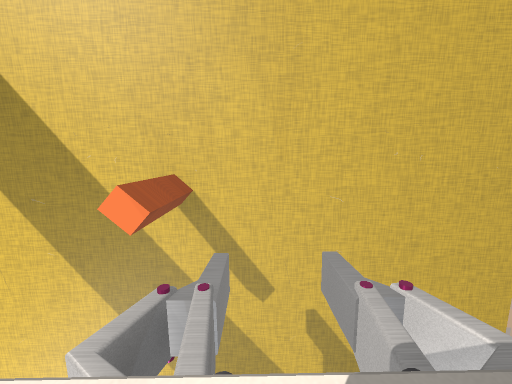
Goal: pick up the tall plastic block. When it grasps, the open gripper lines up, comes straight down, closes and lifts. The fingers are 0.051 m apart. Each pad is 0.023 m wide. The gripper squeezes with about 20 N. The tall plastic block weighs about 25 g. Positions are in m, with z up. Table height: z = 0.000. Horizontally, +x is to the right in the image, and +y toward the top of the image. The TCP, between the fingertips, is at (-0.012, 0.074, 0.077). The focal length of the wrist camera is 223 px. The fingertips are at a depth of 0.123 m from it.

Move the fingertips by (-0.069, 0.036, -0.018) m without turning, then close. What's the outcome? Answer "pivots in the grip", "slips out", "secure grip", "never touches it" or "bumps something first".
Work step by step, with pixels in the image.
Open fingertips: (117, 202) and (202, 201)
Their height above the table: 0.059 m
Way in: clear.
The fingers overlap it by 0.022 m from their tips.
Width at the pads: 0.029 m
Once gripped, the pads press on it head-on.
Weight: about 25 g
Center of mass: (157, 197), 0.000 m horizontally from the middle of where it's gripped
The pads can hold that.
Answer: secure grip

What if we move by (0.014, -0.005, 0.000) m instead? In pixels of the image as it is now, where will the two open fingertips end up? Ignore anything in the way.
(255, 280) and (346, 278)

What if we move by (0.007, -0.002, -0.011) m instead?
(243, 266) and (327, 265)

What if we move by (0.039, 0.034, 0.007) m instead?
(304, 216) and (406, 215)

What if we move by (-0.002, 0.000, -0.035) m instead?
(231, 247) and (303, 246)
